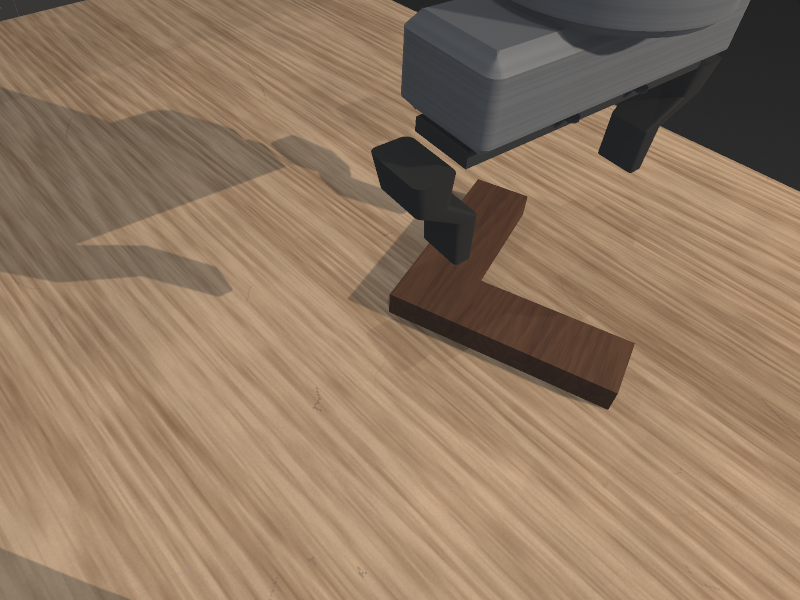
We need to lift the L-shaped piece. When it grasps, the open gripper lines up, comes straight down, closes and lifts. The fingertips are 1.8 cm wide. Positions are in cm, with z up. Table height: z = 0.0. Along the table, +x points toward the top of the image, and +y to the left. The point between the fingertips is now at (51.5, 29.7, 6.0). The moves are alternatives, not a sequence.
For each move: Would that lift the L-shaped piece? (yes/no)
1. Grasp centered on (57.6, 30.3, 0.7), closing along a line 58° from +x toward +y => yes
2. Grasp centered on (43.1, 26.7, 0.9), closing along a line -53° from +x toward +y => no
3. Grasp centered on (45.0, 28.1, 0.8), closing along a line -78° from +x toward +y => no
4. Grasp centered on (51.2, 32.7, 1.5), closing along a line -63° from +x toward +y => no
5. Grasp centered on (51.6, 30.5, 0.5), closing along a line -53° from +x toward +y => yes
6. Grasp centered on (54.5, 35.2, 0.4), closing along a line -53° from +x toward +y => no
